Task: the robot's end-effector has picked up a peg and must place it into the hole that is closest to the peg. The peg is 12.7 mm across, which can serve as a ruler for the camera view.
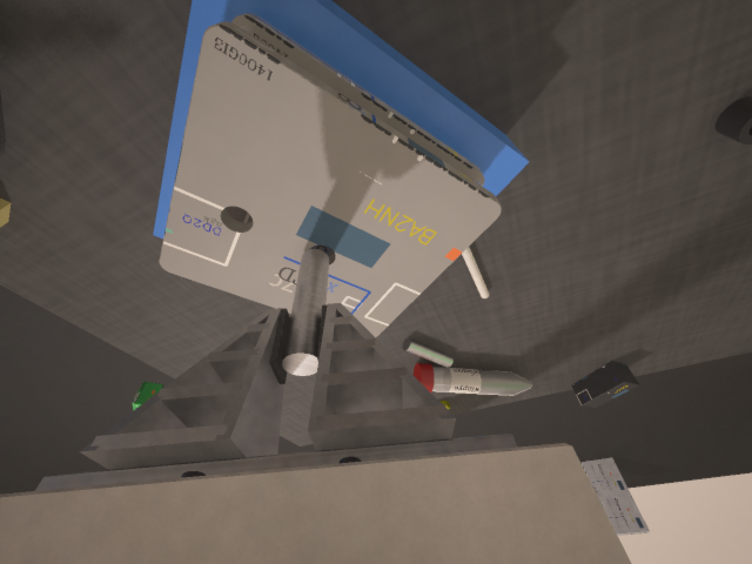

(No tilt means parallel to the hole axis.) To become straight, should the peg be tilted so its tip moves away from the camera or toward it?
It should be tilted so its tip moves toward the camera.
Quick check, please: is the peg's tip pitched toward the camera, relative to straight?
No
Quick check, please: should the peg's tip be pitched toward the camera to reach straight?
Yes
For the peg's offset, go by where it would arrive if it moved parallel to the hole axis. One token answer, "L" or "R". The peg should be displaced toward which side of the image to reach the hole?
R
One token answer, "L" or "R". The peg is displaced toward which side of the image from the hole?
L
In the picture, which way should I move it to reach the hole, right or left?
right
